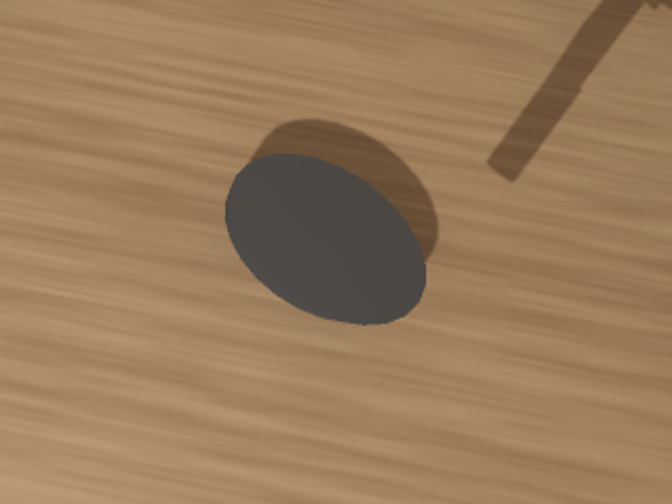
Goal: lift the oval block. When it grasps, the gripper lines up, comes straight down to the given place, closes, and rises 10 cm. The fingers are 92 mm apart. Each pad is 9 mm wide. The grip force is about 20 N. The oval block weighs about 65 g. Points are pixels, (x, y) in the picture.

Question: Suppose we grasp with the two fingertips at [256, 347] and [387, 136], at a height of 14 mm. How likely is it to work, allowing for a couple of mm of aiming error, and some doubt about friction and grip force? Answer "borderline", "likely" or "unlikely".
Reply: likely
